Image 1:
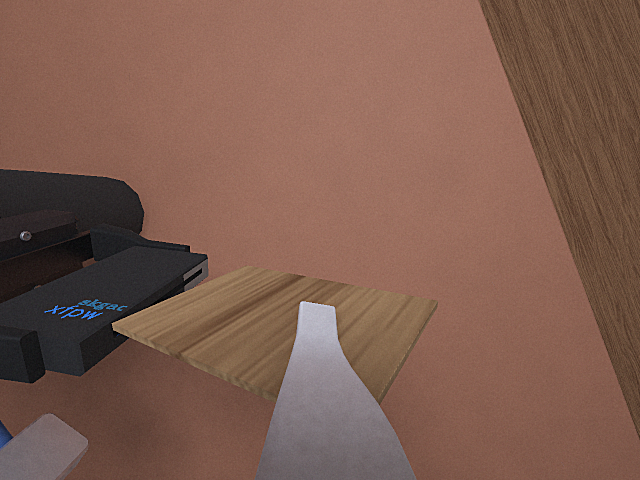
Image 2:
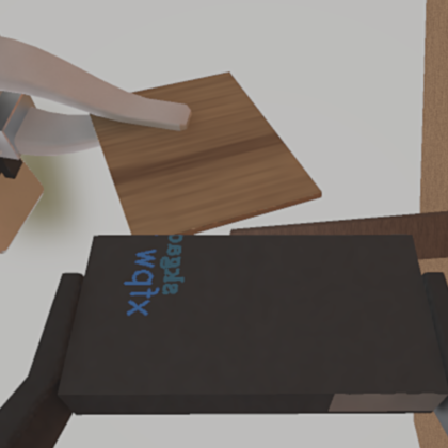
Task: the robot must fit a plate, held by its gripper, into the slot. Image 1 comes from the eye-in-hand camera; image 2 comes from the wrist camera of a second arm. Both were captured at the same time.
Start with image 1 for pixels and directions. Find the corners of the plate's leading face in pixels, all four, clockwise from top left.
[112, 322], [245, 265], [245, 270], [113, 329]

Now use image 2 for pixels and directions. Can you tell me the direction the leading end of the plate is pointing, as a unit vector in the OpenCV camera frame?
[0.38, 0.71, -0.60]

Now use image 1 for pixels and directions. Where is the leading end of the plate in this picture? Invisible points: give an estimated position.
[191, 291]

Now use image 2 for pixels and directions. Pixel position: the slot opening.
[264, 247]

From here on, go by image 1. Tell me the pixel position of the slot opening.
[166, 296]

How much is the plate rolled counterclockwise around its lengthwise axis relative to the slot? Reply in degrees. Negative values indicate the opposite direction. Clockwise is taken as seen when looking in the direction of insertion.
0.0

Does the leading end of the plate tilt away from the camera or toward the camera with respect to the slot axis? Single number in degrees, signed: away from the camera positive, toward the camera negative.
22.1

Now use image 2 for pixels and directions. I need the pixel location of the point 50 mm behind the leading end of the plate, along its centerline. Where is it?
[188, 138]

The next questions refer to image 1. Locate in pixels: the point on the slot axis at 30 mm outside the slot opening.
[227, 305]

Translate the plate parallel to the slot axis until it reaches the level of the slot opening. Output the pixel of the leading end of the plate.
[150, 285]

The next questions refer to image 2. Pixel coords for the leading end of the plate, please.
[233, 220]

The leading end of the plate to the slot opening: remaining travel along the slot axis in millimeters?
18.7 mm

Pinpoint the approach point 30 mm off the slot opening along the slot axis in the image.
[263, 173]

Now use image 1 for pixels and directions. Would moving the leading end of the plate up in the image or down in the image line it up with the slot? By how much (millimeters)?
Down, 3.6 mm

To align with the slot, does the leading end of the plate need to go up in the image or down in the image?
Down

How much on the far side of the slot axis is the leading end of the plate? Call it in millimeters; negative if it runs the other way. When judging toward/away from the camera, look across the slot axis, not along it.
-13.2

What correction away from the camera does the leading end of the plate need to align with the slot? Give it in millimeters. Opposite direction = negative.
13.2

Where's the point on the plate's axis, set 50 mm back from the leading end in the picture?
[288, 317]

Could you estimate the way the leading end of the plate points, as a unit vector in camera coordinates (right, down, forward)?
[-0.85, -0.10, 0.52]

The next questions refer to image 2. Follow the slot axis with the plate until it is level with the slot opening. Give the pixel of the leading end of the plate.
[232, 267]

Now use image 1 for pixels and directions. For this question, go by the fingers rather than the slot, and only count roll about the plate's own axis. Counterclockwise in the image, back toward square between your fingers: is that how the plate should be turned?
No
